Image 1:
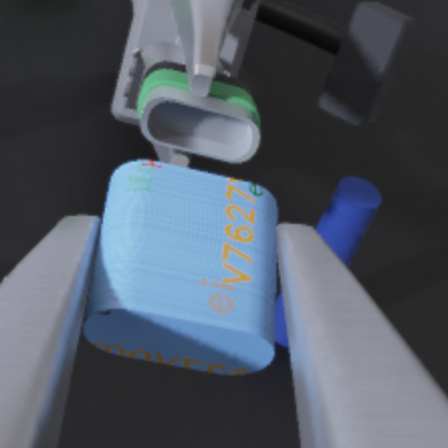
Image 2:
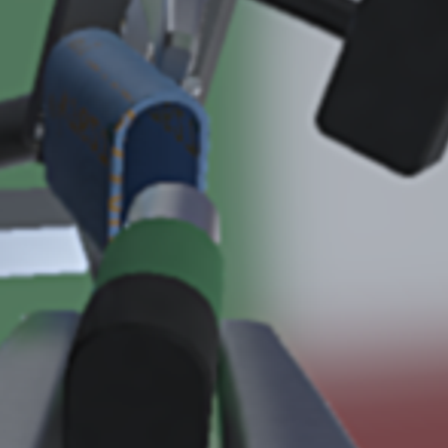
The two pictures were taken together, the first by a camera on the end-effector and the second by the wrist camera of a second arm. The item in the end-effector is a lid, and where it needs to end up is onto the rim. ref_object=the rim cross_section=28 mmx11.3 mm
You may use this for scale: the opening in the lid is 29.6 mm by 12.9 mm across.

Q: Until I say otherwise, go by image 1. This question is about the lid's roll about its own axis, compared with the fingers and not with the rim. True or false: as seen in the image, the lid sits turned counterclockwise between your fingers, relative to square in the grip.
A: False

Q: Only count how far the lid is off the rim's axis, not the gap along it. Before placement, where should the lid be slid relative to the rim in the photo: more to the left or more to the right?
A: It should be slid more to the right.

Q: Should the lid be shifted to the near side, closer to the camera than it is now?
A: Yes

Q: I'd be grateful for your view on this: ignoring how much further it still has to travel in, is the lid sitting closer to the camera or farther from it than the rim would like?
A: farther

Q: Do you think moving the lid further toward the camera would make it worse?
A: No

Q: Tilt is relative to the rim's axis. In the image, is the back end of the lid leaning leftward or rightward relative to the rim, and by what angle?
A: Leftward, 7°

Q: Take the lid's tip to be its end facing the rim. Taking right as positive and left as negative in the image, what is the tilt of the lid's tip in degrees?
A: 7°

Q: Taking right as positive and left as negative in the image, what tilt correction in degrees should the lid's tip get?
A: -7°

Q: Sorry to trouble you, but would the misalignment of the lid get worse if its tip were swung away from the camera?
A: No

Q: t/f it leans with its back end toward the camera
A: false
